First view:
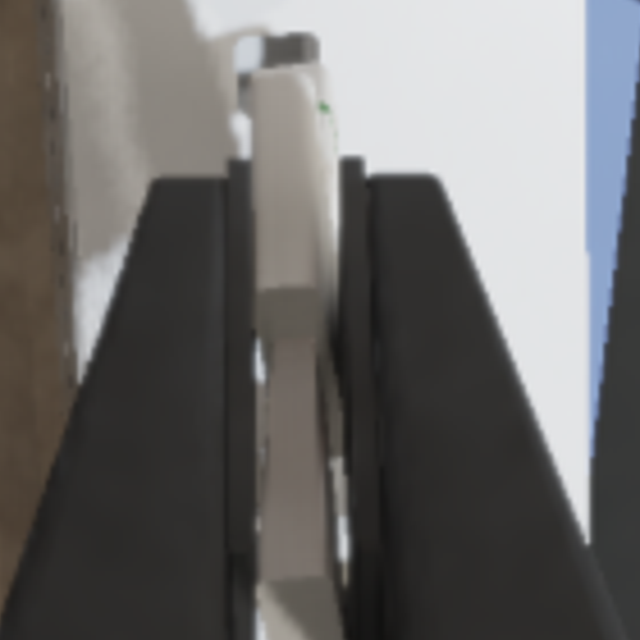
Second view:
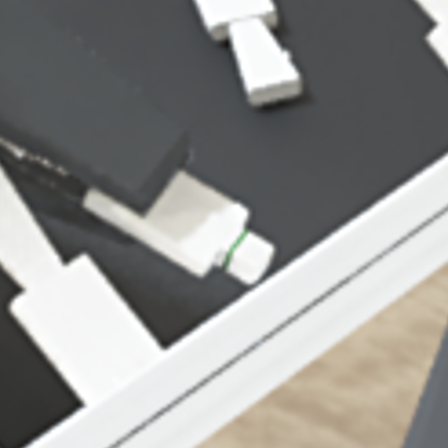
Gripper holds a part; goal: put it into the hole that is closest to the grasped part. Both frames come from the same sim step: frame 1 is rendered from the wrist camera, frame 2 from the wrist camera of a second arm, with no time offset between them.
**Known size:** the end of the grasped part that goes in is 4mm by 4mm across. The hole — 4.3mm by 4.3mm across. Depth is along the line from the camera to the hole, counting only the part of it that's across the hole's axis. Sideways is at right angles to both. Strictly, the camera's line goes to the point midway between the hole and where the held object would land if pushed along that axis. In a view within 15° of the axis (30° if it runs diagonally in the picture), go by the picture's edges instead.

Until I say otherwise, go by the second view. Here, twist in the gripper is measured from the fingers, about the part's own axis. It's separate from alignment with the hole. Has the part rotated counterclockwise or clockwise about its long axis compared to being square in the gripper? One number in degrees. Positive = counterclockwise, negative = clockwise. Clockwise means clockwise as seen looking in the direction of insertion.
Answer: 7.9
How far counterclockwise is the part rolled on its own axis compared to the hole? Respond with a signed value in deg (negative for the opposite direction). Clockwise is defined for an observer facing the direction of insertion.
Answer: 7.9
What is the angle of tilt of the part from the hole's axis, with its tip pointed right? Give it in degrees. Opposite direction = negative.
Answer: 20.2
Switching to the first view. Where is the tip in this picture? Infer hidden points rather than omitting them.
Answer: (293, 97)
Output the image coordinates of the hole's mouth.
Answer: (278, 74)
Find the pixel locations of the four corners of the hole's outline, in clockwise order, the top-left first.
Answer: (234, 37), (319, 30), (322, 111), (238, 119)
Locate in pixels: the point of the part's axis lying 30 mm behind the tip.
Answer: (302, 499)
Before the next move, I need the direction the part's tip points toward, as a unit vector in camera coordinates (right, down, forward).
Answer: [-0.01, -0.65, 0.76]
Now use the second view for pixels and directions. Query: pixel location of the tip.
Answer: (263, 266)
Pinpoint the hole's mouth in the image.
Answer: (282, 291)
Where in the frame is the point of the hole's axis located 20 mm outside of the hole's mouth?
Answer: (179, 161)
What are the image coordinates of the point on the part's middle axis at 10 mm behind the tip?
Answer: (191, 223)
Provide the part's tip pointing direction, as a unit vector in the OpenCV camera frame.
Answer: [0.86, 0.52, 0.02]
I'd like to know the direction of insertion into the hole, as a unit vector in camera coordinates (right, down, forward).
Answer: [0.62, 0.78, 0.00]
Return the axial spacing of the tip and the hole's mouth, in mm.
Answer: 3.8 mm
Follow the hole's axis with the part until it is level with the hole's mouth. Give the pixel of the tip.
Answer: (282, 291)
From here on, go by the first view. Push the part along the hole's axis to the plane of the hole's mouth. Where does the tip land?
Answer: (279, 75)
